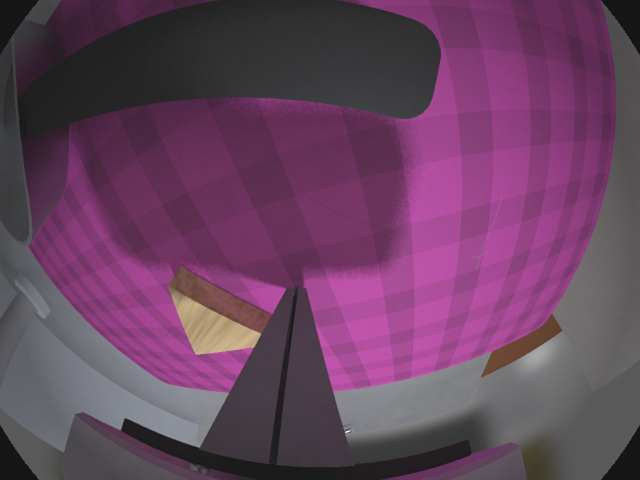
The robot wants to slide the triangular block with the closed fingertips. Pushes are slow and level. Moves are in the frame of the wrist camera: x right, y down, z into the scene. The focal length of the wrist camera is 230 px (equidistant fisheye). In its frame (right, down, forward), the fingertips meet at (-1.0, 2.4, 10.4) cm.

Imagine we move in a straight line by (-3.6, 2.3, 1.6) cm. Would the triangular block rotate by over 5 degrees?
Yes

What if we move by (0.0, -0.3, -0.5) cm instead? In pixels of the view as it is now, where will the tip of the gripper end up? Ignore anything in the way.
(296, 289)
